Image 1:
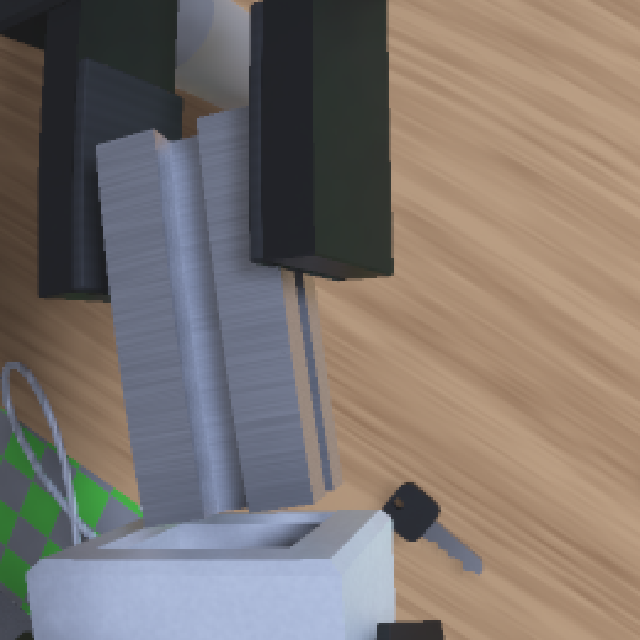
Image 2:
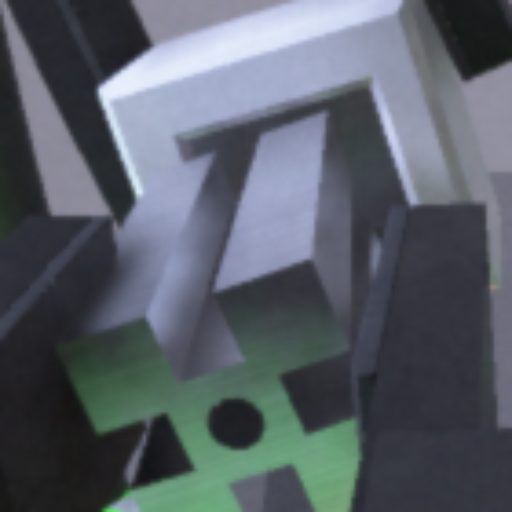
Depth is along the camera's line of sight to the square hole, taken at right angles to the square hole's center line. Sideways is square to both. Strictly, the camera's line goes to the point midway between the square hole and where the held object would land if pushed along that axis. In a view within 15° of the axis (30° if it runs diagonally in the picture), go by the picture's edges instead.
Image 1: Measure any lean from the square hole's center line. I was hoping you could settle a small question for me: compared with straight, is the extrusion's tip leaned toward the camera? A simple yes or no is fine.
Yes
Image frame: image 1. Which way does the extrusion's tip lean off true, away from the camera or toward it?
Toward
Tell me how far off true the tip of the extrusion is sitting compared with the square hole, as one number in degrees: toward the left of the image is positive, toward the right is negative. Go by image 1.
-6°
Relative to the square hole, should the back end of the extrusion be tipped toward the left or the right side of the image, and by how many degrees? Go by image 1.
Toward the right side, 6 degrees
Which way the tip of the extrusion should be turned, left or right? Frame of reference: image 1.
It should be turned to the left.
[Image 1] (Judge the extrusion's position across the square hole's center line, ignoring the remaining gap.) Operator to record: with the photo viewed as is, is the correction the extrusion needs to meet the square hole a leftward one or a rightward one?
Leftward
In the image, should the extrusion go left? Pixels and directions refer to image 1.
Yes
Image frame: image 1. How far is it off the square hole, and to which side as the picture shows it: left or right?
3.6 mm to the right
